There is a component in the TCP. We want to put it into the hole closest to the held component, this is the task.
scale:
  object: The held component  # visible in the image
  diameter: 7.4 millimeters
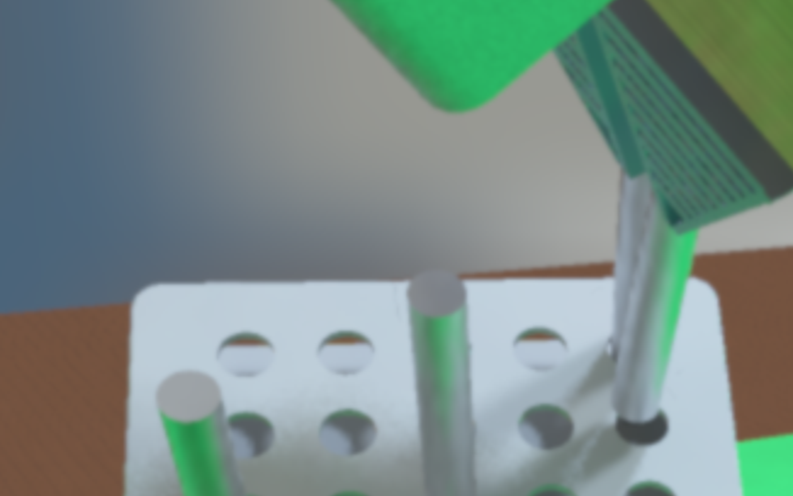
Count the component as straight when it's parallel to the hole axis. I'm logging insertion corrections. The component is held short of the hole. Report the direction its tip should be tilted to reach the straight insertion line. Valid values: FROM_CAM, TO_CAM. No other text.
FROM_CAM
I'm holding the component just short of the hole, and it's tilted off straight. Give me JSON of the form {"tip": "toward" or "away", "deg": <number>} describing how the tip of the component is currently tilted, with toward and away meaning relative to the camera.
{"tip": "toward", "deg": 4}
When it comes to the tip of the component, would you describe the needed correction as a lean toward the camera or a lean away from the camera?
Away
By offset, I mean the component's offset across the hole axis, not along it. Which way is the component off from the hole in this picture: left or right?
left
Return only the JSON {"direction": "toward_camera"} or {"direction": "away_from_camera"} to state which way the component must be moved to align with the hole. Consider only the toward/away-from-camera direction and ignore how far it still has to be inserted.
{"direction": "away_from_camera"}
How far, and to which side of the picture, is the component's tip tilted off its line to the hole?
5° to the left
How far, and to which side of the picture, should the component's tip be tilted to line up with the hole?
5° to the right
